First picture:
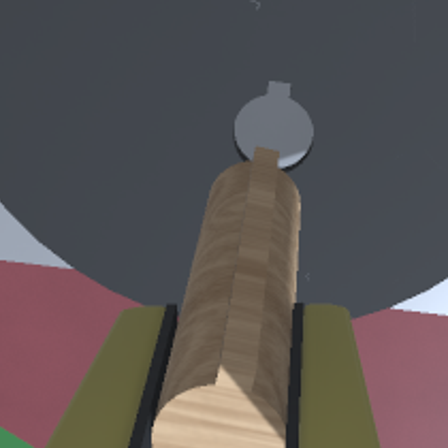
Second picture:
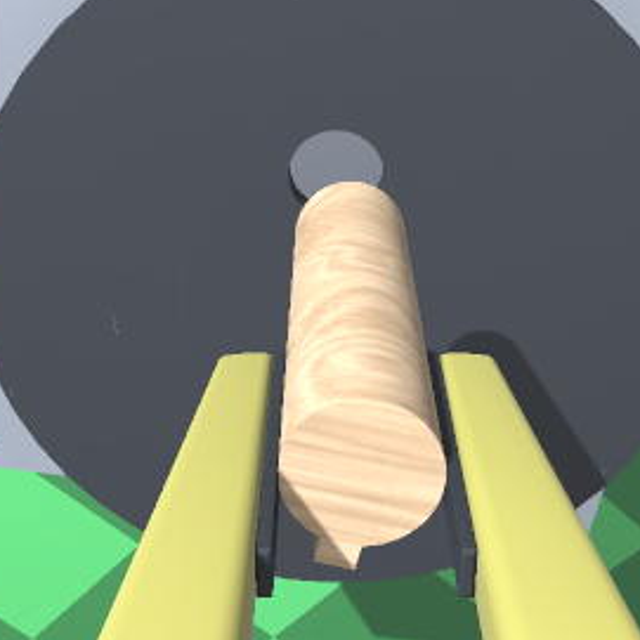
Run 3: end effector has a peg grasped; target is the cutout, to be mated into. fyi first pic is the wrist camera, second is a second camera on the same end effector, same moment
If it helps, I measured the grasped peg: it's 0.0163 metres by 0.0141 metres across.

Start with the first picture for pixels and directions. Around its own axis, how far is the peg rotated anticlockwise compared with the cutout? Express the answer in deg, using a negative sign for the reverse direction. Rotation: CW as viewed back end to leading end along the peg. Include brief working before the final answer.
Across its leading end, its midline runs from [210, 193] to [298, 213]
Matched to the cutout, that would run from [209, 197] to [299, 209]
So it's rolled about 6° clockwise
So: -6
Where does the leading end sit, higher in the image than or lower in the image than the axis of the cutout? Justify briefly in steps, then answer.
Leading end at [254, 203], cutout at [273, 135]
Gap along the axis ≈ 29.0 mm
Pushed straight in, it lands at [261, 158]
Its miss has a component of 23.1 px toward the bottom of the picture
Scale that way ≈ 5.52 px/mm
Offset = 23.1 / 5.52 = 4.2 mm
So: Lower
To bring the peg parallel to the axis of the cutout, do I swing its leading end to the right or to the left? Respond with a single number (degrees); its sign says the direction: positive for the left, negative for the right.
+1
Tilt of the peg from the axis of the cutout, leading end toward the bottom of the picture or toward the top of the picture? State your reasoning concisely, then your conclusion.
Leading end at [254, 203]
50 mm back along its center line: [229, 378]
If it were straight, that would be at [234, 330]
The difference has a component of 49.3 px toward the bottom of the picture
At about 8.15 px/mm, that's 49.3 / 8.15 = 6.0 mm
Its back end leans asin(6.0 / 50) = 7° that way, so its leading end points toward the top of the picture
So: Up
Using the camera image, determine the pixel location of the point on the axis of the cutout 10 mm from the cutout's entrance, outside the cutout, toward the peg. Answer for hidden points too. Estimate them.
[271, 148]
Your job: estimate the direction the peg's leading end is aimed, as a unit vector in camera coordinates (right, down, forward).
[-0.02, -0.46, 0.89]
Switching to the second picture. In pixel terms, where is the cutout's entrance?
[336, 176]
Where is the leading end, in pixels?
[350, 234]
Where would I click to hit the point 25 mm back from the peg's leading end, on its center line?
[353, 307]
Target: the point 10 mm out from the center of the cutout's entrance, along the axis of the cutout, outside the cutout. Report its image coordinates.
[335, 203]
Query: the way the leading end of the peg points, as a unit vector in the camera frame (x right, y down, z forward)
[0.00, -0.44, 0.90]
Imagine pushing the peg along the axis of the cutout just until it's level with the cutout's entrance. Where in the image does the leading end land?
[350, 149]
